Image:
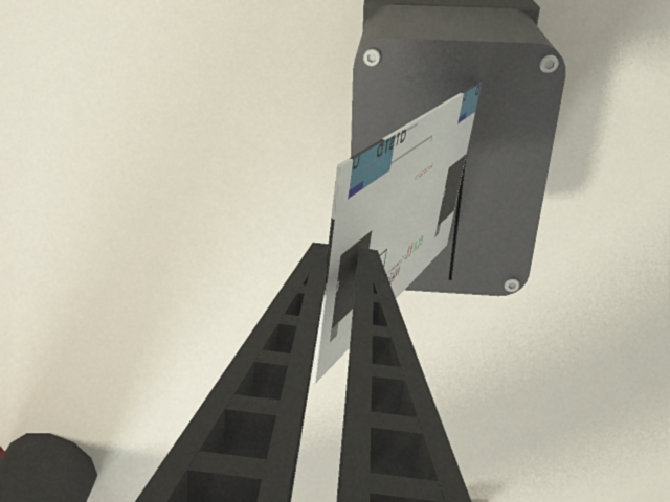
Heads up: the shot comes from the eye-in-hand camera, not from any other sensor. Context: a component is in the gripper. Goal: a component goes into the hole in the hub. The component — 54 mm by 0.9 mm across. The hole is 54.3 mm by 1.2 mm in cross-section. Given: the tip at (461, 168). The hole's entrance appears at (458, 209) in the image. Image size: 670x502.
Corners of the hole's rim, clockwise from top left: (464, 132), (469, 133), (452, 277), (448, 277)
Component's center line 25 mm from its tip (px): (432, 193)
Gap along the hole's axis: 2.5 mm
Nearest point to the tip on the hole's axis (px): (458, 212)
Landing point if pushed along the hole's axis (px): (461, 165)
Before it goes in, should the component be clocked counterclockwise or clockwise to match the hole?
counterclockwise
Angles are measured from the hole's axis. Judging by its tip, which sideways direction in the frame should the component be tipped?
Left
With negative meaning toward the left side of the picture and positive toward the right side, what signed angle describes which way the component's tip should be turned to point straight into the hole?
-22°
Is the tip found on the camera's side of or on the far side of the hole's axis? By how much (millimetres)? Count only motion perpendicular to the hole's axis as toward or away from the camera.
15.1 mm to the camera's side
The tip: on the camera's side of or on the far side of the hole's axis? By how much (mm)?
15.1 mm to the camera's side
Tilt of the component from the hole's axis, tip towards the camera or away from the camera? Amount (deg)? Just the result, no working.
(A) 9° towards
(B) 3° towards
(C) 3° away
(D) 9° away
D
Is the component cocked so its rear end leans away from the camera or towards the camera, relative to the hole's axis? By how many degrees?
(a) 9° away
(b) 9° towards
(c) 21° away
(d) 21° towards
b
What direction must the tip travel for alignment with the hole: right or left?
Left
